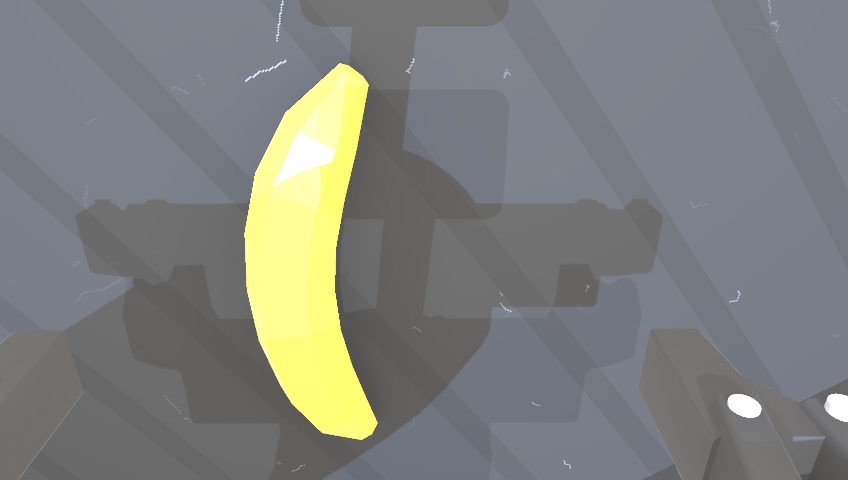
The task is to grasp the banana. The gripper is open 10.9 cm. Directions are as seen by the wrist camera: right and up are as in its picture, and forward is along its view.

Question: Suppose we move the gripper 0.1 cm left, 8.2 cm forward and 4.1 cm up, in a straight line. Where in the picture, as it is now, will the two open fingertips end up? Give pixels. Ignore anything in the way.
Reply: (216, 185) and (550, 185)

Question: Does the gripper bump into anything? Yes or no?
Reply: Yes

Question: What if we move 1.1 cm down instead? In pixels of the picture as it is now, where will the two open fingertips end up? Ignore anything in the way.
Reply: (74, 421) and (644, 418)

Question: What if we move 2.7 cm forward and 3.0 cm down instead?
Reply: (141, 468) and (604, 466)

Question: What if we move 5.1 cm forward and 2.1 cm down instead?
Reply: (181, 402) and (576, 400)

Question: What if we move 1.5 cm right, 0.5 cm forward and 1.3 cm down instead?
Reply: (161, 423) and (709, 421)

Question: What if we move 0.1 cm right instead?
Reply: (80, 362) and (650, 361)

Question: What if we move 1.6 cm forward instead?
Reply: (116, 347) and (617, 346)
